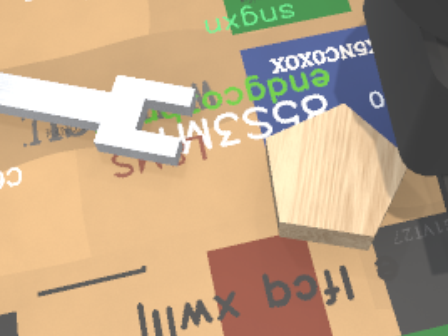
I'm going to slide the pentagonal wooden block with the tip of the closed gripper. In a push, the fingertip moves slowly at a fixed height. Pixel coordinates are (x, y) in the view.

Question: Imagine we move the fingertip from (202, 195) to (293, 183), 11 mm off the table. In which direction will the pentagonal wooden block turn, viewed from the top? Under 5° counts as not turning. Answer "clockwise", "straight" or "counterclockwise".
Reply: straight
